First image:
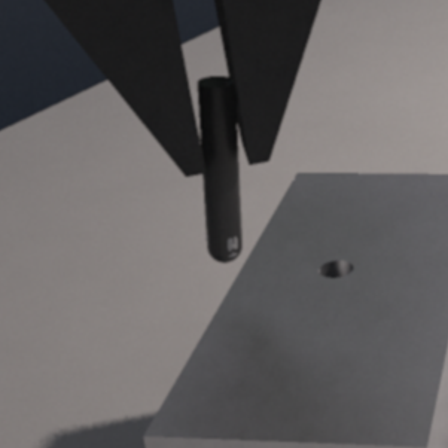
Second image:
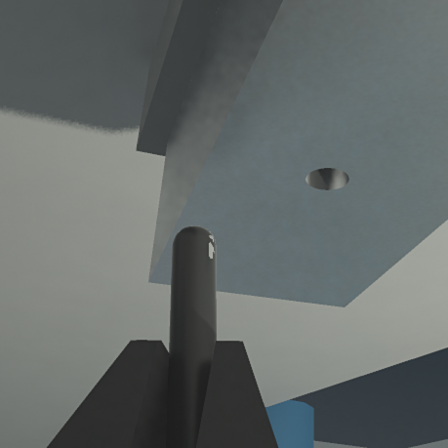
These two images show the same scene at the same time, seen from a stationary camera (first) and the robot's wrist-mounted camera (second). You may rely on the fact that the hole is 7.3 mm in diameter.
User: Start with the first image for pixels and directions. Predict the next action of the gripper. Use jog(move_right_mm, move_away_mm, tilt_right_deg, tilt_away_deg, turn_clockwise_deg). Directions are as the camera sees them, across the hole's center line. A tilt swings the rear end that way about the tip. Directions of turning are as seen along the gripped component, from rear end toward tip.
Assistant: jog(21.6, 4.0, -5, -1, 0)
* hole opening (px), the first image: (336,269)
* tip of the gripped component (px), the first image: (225,260)
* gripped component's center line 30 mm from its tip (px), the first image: (218,118)
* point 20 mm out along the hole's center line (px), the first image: (327,182)
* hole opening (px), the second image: (327,179)
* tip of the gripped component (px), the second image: (194,228)
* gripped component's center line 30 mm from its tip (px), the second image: (192,417)
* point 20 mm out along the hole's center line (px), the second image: (328,292)
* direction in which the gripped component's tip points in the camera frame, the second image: [-0.11, -0.84, 0.53]
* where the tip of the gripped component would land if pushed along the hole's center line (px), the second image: (198,188)
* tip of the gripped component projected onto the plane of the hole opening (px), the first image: (230,293)
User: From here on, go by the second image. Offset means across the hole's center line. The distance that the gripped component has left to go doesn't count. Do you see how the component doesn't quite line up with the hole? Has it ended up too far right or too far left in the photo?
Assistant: It's ended up too far left.
